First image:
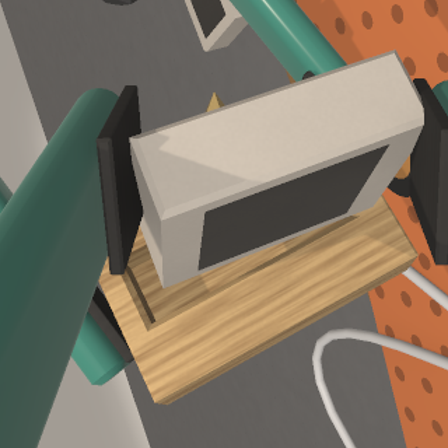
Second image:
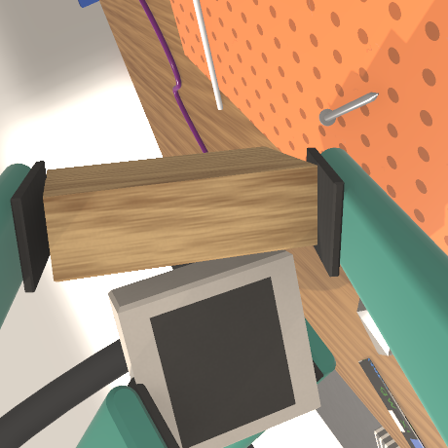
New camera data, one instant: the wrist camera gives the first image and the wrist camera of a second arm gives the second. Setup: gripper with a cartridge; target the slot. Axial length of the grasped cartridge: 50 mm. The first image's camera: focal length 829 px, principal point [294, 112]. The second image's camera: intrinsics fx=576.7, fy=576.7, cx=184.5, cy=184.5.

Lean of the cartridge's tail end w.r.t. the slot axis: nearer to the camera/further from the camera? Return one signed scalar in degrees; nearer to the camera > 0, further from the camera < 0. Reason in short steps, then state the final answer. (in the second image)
Leading end at [198, 270]
30 mm back along its center line: [220, 367]
If it were straight, that would be at [206, 371]
The difference has a component of 1.3 px further from the camera
At about 1.85 px/mm, that's 1.3 / 1.85 = 0.7 mm
Its tail end leans asin(0.7 / 30) = 1° that way, so its leading end points nearer to the camera
Final answer: -1
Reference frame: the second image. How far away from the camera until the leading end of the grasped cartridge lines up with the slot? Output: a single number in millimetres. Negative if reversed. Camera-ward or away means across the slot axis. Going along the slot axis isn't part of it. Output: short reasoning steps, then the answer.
The second image: leading end at [198, 270], slot at [176, 246]
The first image: leading end at [258, 216], slot at [236, 235]
Let g be the gap along the axis, d the offset away from the second image's camera, and s the offset to the right in the second image
s ≈ 5.5 mm
In the second image it looks 7.0 mm out along the axis: 0.95 g - 0.31 d + 0.01 s = 7.0
In the first image it looks 2.7 mm out along the axis: 0.22 g - 0.89 d + 0.4 s = 2.7
Solving: g = 7.8 mm, d = 1.4 mm
Final answer: -1.4
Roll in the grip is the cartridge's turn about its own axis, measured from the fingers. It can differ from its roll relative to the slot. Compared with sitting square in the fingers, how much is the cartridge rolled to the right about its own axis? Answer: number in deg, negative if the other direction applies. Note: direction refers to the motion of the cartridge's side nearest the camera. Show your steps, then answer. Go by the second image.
Across its leading end, its midline runs from [115, 297] to [276, 245]
Square in the fingers, that would run from [128, 307] to [258, 239]
So it's rolled about 22° to the left
Final answer: -22
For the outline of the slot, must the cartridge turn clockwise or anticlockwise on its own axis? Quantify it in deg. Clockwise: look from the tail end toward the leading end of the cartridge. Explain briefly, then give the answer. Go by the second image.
Across its leading end, its midline runs from [115, 297] to [276, 245]
Matched to the slot, that would run from [114, 294] to [279, 247]
So it's rolled about 5° clockwise
Final answer: Anticlockwise, 5°
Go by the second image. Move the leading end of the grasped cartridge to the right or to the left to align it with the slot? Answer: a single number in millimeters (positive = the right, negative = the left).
-5.5
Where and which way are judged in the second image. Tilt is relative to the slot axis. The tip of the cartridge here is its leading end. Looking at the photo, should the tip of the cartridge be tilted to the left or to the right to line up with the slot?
To the right.
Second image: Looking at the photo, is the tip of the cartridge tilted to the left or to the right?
To the left.
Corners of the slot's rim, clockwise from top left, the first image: [119, 256], [316, 153], [351, 214], [150, 323]
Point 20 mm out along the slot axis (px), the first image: [231, 214]
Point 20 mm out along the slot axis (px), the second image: [181, 316]
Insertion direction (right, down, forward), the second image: [-0.07, -0.98, -0.21]
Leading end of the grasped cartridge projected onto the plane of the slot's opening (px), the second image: [196, 243]
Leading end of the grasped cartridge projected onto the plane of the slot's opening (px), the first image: [259, 224]
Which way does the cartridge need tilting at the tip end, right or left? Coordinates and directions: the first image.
Right
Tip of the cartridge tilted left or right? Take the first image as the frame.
Left
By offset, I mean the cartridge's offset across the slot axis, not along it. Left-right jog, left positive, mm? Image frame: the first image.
5.1 mm
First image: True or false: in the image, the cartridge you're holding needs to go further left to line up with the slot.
True
